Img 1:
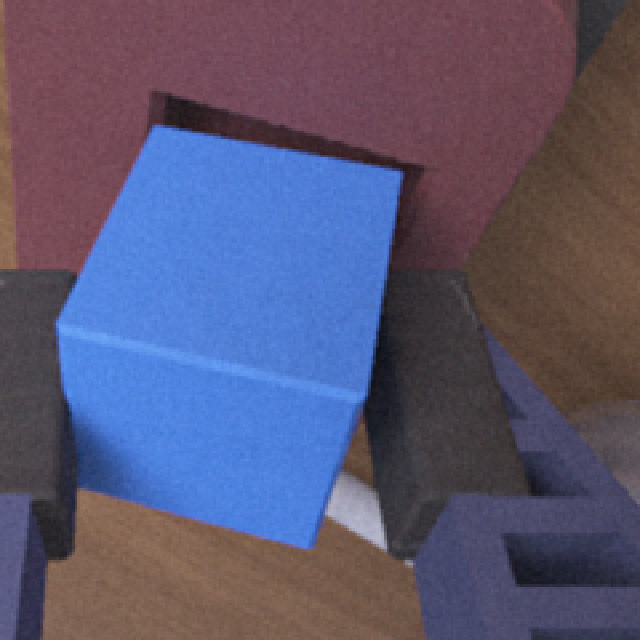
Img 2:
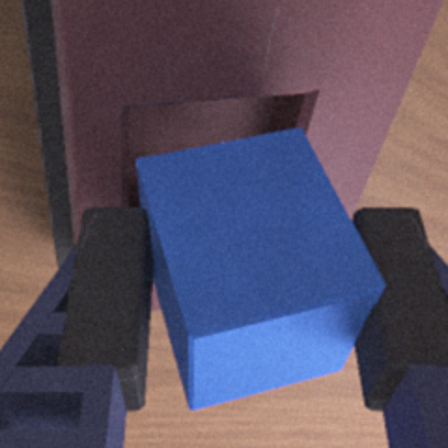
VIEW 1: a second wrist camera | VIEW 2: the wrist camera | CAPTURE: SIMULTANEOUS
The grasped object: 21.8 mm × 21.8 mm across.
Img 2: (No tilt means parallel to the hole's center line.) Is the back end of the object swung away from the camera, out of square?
Yes

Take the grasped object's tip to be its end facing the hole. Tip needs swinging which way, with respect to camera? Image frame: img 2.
Away from the camera.

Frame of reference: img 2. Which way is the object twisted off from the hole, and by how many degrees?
Counterclockwise, 7°

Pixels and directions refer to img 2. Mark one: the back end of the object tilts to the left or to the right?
left

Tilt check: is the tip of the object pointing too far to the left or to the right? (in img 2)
right

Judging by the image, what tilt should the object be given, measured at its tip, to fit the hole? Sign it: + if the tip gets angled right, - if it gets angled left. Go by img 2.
-2°

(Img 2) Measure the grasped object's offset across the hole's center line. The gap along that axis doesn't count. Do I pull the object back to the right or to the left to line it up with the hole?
right

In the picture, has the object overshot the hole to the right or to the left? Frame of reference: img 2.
It has overshot to the left.

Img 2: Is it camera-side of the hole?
No.
